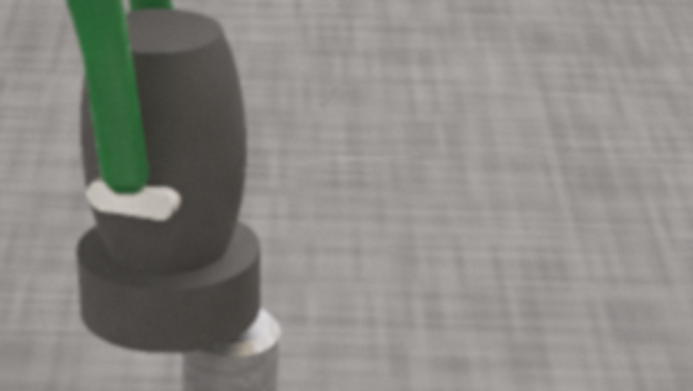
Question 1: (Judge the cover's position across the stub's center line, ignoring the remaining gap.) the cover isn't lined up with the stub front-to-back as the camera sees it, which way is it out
forward, toward the camera

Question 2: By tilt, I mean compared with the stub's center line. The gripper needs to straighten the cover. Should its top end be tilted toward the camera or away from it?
toward

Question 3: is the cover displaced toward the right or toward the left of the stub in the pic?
toward the left

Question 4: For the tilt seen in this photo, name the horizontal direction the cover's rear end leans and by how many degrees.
Left, 2°

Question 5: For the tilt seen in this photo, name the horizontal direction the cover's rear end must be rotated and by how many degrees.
Right, 2°

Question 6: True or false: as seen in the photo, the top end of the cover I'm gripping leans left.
True
